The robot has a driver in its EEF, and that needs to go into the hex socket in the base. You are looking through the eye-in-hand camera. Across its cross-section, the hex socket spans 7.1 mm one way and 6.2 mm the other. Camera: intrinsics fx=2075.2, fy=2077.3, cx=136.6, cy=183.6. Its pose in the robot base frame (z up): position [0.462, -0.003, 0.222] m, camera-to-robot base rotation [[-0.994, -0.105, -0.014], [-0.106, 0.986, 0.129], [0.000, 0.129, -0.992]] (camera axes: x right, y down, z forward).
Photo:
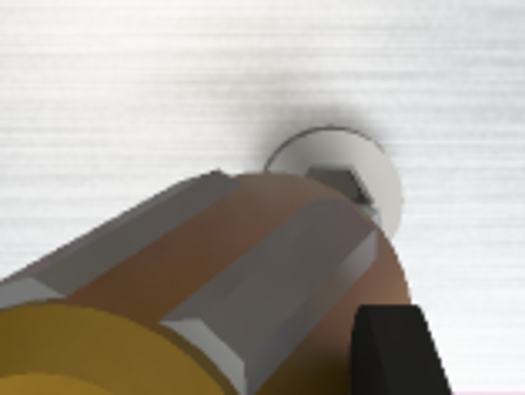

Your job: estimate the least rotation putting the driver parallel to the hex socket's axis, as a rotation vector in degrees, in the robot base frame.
[2, -15, 0]

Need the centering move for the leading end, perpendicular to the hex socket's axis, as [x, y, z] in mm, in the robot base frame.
[2.6, -2.3, 0.0]

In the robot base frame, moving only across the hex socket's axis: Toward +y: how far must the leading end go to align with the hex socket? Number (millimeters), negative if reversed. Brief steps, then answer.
Move to the right ≈ -2.3 mm, along [-0.99, -0.11, 0.00]
Move toward the bottom of the picture ≈ -2.6 mm, along [-0.11, 0.99, 0.00]
y: -2.3 × -0.11 + -2.6 × 0.99 = -2.3 mm
Answer: -2.3

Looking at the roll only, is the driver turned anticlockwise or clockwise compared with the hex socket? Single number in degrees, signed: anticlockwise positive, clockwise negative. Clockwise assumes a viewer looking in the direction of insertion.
-19

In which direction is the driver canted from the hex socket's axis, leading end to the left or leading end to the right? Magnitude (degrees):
15° right

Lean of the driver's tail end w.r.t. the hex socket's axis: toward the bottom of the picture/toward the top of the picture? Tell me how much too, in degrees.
1° down

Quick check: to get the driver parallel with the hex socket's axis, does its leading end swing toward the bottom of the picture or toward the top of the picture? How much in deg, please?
1° down

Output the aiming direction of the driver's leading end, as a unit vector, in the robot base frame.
[-0.26, -0.04, -0.96]

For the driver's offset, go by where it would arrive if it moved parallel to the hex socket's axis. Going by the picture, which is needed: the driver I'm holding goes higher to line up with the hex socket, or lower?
higher

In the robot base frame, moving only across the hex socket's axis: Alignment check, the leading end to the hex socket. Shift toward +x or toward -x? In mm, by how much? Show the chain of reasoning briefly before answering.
Move to the right ≈ -2.3 mm, along [-0.99, -0.11, 0.00]
Move toward the bottom of the picture ≈ -2.6 mm, along [-0.11, 0.99, 0.00]
x: -2.3 × -0.99 + -2.6 × -0.11 = 2.6 mm
Answer: 2.6 mm +x
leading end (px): (356, 229)
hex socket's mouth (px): (331, 202)
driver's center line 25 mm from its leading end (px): (308, 275)
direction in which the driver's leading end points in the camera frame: [0.27, -0.14, 0.95]

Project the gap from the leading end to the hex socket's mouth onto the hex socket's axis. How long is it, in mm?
Hard to tell from nearly end-on: probably 0 to 10 mm. A side view would settle it.
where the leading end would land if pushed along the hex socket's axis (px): (355, 228)
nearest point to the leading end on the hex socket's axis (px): (332, 203)
